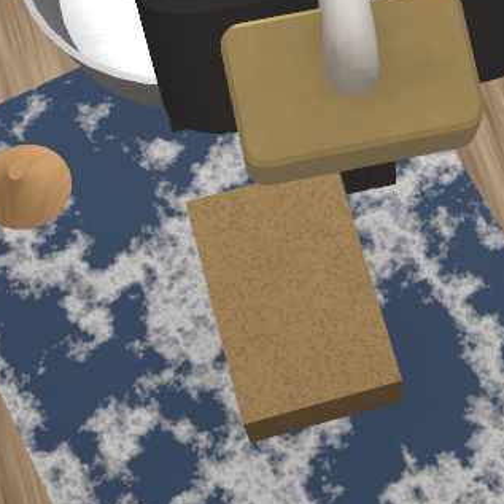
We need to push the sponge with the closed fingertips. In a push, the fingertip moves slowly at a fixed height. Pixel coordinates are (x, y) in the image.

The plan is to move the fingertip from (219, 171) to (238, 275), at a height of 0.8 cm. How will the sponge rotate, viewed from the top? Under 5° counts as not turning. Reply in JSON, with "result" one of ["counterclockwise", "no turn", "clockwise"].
{"result": "counterclockwise"}
